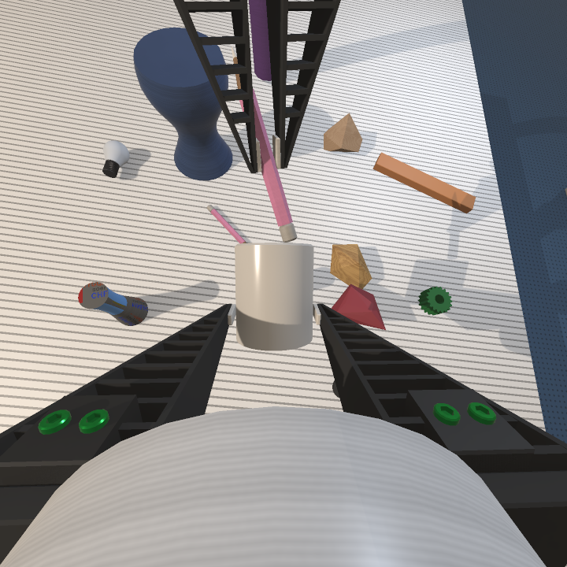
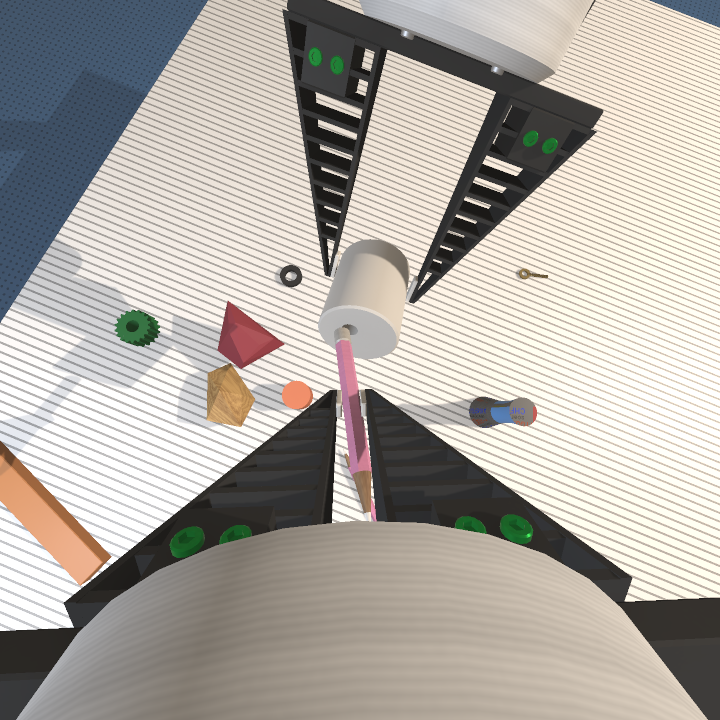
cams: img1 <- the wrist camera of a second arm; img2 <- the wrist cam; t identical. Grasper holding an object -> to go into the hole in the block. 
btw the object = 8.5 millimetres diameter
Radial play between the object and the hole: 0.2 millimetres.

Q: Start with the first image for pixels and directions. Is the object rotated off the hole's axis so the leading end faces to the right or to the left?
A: Right
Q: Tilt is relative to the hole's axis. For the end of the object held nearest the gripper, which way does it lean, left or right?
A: left
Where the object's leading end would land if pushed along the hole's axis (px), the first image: [290, 244]
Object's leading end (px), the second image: [341, 331]
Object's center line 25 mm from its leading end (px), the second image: [346, 369]
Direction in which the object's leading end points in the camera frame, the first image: [0.30, 0.92, 0.25]
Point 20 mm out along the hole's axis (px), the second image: [341, 360]
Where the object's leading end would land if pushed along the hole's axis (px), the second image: [342, 328]
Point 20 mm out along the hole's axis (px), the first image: [283, 208]
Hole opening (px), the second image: [349, 329]
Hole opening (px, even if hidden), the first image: [283, 244]
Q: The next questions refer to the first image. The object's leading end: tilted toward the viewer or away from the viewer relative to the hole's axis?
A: Away
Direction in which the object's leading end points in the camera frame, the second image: [-0.14, -0.78, 0.61]
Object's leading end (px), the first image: [290, 240]
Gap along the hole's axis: 2.2 mm
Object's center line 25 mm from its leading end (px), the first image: [277, 196]
